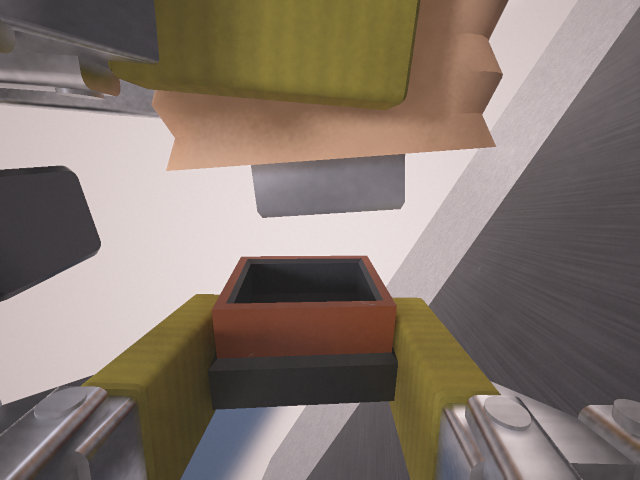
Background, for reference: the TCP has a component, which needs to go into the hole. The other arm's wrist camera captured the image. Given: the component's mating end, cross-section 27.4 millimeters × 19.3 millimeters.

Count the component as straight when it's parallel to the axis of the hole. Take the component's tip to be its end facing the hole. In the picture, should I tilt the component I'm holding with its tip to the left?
Yes
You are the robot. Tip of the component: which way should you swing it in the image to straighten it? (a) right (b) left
b
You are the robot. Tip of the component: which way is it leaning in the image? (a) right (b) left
a
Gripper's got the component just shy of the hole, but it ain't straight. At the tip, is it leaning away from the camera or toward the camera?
Toward
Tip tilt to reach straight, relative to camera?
2° away from the camera.
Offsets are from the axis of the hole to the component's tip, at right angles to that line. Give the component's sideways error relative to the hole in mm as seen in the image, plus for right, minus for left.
+5.5 mm
